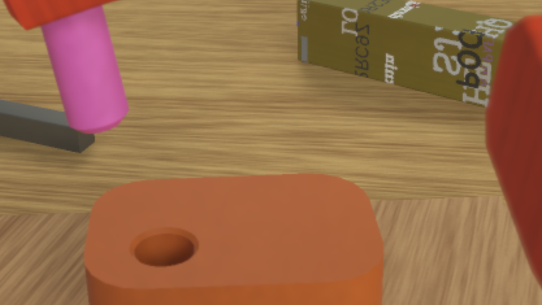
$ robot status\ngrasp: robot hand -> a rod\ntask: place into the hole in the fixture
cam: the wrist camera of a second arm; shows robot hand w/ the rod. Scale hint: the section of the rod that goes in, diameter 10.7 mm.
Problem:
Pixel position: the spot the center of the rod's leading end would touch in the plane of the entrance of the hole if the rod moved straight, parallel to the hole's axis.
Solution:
(113, 256)
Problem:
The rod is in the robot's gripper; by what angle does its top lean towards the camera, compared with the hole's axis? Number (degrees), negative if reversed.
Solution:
-3.7
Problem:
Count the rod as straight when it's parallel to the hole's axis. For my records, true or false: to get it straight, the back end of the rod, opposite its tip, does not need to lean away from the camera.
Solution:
True
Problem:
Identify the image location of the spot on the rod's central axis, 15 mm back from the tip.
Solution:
(78, 43)
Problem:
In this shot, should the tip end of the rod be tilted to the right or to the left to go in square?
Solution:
It should be tilted to the left.
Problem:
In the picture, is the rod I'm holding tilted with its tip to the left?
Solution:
No
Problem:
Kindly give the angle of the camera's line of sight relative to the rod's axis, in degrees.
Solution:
68.0°
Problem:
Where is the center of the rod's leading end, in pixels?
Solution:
(100, 123)
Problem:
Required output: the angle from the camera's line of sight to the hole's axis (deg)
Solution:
56.5°
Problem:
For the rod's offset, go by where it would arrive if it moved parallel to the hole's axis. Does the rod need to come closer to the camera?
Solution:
No.
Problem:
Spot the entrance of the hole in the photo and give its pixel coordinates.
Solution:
(164, 246)
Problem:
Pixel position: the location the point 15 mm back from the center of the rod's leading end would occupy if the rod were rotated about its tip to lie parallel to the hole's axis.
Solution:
(93, 42)
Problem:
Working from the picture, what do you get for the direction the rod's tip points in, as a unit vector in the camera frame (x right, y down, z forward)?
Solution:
[0.22, 0.92, 0.34]
